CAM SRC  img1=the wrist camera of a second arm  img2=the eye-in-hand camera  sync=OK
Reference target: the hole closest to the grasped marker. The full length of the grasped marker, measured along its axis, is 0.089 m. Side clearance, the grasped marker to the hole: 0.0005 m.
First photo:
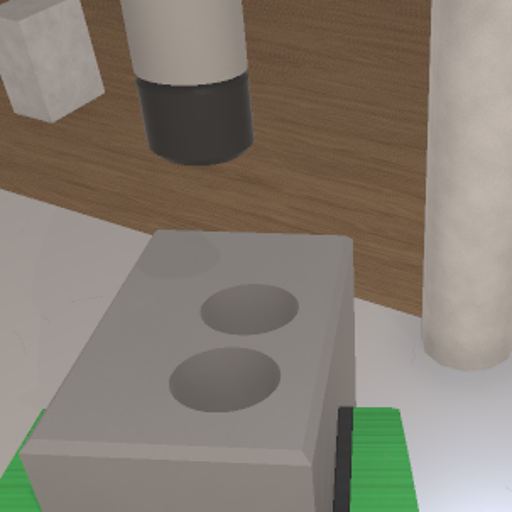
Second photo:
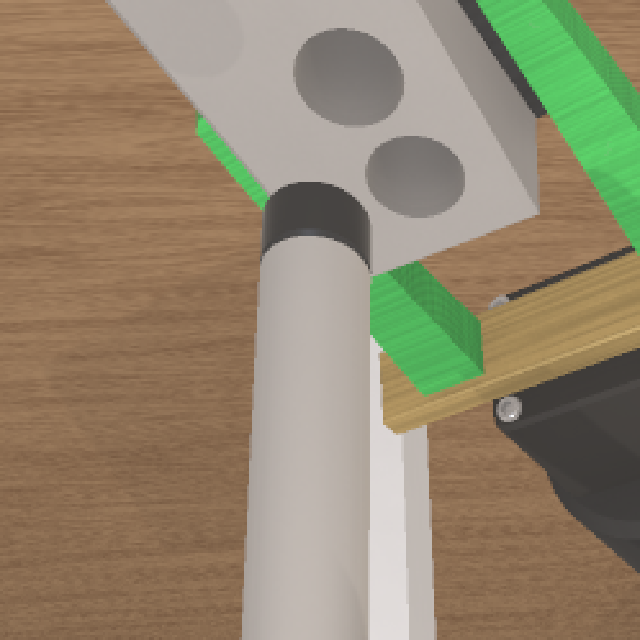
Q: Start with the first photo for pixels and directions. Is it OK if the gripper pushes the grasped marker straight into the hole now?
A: Not yet. Shift the grasped marker 3.2 mm to the right and 1.2 mm toward the viewer. Then push it straight in.
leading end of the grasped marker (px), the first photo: [202, 148]
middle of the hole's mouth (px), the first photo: [249, 308]
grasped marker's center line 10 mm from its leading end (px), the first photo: [189, 56]
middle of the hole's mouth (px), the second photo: [349, 79]
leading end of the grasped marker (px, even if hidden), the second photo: [317, 218]
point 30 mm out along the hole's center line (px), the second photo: [341, 267]
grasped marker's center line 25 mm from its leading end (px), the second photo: [312, 392]
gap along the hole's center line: 21.3 mm
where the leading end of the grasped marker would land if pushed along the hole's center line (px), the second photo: [324, 88]
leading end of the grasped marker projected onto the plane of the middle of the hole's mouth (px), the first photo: [225, 306]

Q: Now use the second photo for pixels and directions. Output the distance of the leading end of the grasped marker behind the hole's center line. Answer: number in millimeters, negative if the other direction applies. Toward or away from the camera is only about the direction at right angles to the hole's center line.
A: 1.7

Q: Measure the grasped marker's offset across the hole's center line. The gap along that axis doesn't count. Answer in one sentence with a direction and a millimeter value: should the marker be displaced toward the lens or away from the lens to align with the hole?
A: It should be displaced 1.7 mm toward the lens.
